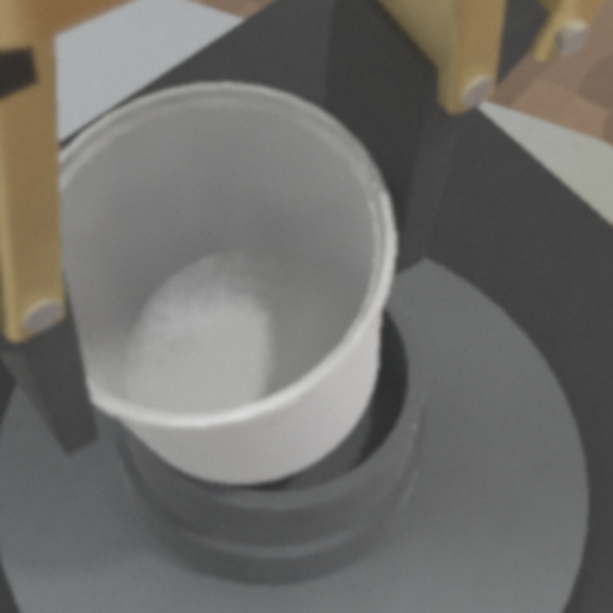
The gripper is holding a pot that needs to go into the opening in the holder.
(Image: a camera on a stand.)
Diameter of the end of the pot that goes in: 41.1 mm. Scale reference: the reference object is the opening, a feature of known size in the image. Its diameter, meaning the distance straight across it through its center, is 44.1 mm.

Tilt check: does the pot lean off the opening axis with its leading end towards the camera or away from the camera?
away
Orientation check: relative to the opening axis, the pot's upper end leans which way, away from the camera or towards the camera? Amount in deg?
towards, 5 deg
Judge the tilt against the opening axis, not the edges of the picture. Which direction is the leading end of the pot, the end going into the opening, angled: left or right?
right
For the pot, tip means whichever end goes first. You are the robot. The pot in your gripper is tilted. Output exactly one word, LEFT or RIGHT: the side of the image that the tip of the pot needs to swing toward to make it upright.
LEFT
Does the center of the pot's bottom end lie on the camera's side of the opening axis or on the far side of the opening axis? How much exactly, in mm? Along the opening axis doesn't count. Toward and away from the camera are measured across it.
camera's side, 2 mm
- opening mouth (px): (273, 368)
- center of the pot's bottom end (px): (247, 360)
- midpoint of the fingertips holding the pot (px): (213, 301)
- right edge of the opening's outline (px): (408, 373)
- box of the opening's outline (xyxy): [136, 253, 408, 492]
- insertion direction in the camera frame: [-0.07, 0.42, 0.91]
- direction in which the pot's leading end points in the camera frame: [0.11, 0.33, 0.94]
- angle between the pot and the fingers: 11 deg
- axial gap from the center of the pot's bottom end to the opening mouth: 5 mm
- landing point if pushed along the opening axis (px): (247, 376)
